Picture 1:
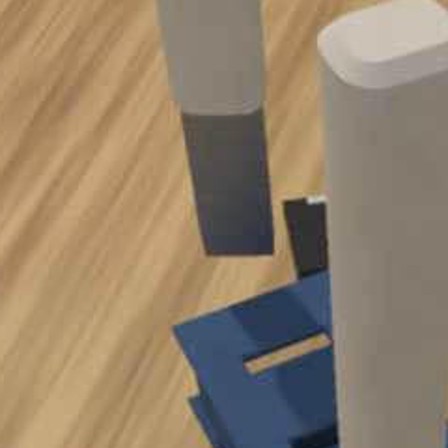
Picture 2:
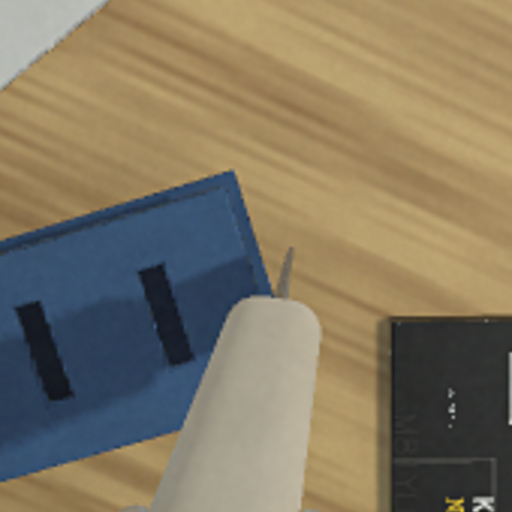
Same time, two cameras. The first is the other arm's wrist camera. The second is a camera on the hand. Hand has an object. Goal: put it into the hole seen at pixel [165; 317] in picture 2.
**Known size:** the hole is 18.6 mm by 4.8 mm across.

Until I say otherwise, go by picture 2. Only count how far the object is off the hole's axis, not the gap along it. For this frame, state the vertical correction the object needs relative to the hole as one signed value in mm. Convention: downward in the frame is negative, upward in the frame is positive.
-7 mm

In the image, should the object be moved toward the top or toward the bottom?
Bottom

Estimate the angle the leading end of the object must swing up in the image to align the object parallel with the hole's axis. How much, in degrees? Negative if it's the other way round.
-1

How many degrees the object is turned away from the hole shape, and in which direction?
24° clockwise

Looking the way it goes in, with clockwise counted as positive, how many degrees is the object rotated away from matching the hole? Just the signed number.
+24

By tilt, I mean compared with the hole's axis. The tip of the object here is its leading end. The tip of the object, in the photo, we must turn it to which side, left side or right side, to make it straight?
left

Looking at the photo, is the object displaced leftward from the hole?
No

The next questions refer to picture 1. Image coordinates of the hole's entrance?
(288, 350)

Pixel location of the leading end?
(240, 255)

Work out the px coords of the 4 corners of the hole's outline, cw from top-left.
(242, 357), (324, 326), (334, 342), (251, 374)

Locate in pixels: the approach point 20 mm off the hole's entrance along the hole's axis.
(281, 283)

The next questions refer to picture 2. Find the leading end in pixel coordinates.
(286, 287)

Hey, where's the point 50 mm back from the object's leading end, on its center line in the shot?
(266, 369)

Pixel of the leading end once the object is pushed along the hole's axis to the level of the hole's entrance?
(287, 279)

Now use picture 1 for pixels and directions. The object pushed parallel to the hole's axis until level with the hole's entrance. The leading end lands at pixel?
(243, 277)
